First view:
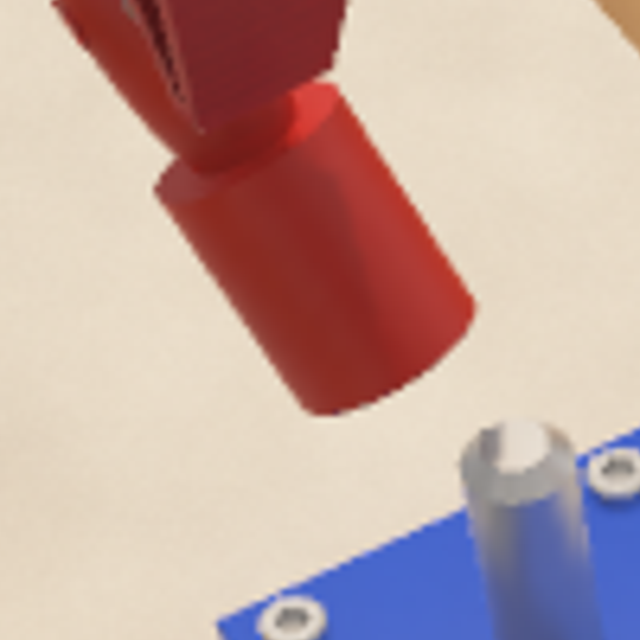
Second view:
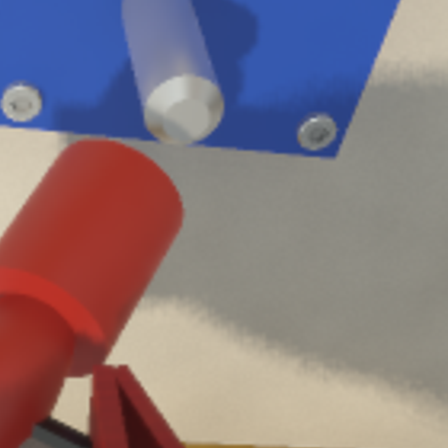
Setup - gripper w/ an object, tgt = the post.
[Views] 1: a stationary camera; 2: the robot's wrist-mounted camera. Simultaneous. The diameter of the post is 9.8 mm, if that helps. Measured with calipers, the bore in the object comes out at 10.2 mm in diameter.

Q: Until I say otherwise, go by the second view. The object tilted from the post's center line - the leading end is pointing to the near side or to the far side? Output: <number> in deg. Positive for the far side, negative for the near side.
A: -1
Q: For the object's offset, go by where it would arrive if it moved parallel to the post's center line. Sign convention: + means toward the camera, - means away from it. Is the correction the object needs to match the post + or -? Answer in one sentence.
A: The correction is +.
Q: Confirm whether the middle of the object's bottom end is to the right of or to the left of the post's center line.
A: left
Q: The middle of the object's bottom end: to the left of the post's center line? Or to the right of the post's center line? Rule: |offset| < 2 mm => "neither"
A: left
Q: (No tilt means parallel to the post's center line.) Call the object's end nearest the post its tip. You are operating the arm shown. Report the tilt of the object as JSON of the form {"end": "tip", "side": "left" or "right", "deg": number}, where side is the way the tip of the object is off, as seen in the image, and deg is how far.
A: {"end": "tip", "side": "right", "deg": 31}
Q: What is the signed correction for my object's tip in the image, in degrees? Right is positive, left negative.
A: -31°
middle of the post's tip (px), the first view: (514, 445)
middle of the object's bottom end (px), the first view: (389, 355)
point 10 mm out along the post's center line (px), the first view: (499, 364)
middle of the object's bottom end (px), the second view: (118, 194)
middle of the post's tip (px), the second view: (186, 120)
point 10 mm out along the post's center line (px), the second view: (199, 168)
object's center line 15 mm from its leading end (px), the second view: (63, 281)
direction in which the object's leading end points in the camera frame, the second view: [0.44, -0.73, 0.53]
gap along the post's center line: 7.6 mm
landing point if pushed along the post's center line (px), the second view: (111, 158)
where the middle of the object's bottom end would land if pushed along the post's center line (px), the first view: (402, 416)
